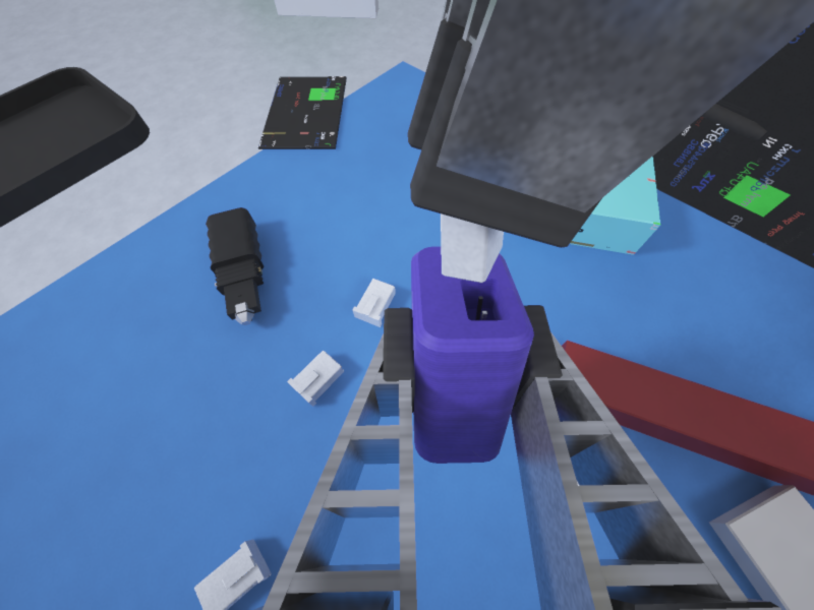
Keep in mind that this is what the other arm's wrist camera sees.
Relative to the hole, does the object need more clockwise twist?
No.

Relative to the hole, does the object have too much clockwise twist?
Yes.

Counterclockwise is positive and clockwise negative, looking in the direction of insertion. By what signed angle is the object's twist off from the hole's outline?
-25°

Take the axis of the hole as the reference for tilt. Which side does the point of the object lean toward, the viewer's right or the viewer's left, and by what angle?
The viewer's right, 4°

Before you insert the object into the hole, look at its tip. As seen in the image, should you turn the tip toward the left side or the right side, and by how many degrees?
The left side, 4 degrees

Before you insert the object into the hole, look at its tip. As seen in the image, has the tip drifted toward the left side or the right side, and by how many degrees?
The right side, 4 degrees

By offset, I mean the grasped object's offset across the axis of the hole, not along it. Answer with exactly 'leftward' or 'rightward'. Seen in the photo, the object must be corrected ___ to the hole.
rightward

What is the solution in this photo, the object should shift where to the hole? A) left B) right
B

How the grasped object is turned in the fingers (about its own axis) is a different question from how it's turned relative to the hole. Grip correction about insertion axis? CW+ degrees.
-25°

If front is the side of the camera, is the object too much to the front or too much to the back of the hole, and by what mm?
Too much to the front, 3.3 mm.

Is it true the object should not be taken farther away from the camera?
No

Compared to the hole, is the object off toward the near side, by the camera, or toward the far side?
Toward the near side, 3.3 mm.
